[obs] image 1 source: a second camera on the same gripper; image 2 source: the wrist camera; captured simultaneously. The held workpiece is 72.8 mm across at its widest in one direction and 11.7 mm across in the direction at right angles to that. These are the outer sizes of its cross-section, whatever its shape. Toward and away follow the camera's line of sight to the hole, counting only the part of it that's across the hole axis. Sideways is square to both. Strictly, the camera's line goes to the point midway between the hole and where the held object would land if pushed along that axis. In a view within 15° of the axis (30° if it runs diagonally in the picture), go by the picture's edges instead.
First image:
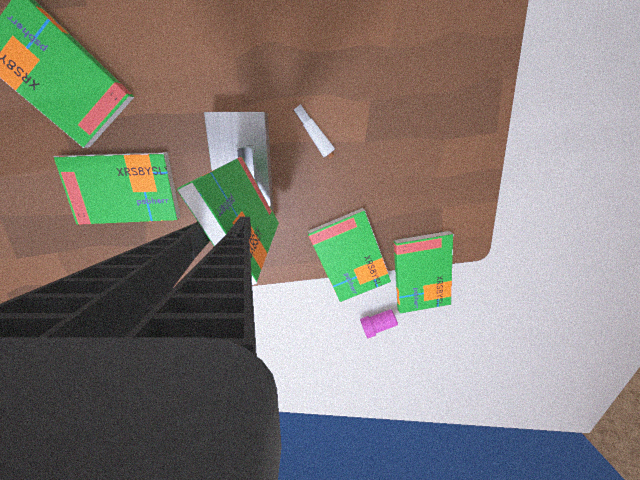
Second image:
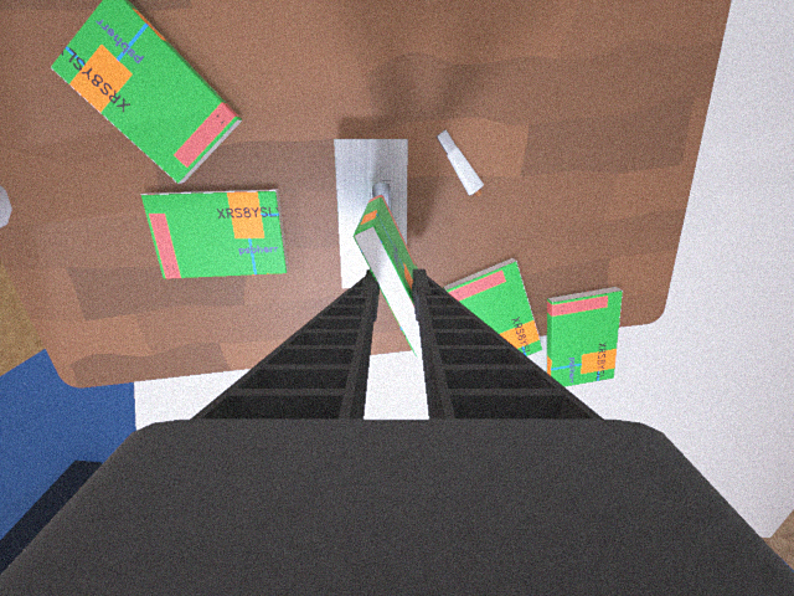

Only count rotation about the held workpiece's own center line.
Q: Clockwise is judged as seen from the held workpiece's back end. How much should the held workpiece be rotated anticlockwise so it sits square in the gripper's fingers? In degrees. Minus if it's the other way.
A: -25

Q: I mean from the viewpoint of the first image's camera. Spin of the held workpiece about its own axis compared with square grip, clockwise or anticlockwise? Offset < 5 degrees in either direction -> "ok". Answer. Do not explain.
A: Anticlockwise
